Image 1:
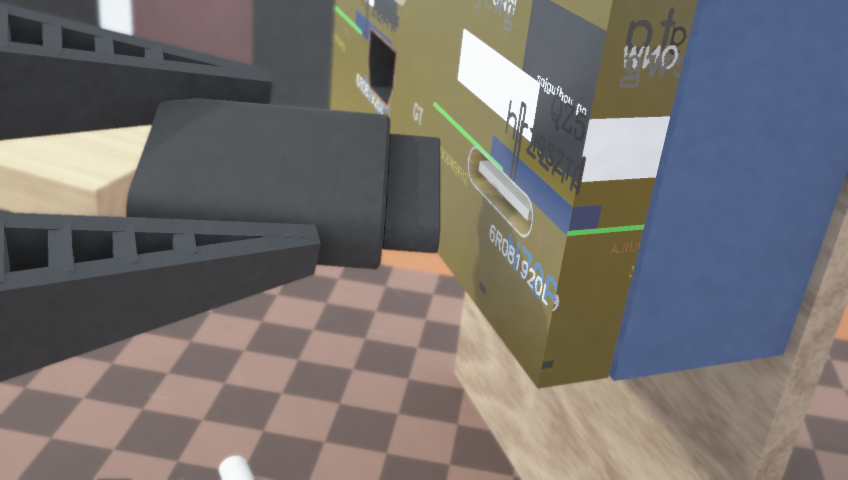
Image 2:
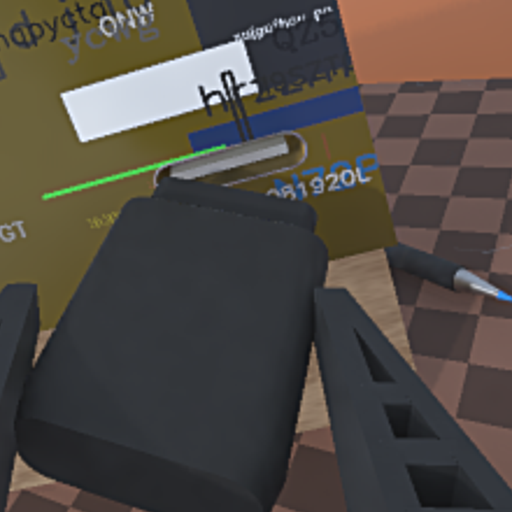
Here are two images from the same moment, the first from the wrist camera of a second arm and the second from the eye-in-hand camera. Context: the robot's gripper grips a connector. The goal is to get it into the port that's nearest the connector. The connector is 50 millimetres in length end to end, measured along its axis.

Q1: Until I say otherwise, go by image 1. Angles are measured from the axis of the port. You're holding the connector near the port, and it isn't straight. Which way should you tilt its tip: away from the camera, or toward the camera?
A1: away
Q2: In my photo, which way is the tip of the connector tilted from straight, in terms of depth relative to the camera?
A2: Toward the camera
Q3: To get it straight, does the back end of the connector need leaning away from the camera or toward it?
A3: Toward the camera
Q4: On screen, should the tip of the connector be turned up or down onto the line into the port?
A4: up
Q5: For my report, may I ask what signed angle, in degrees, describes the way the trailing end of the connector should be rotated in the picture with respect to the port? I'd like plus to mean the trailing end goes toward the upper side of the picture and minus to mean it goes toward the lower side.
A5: -8°
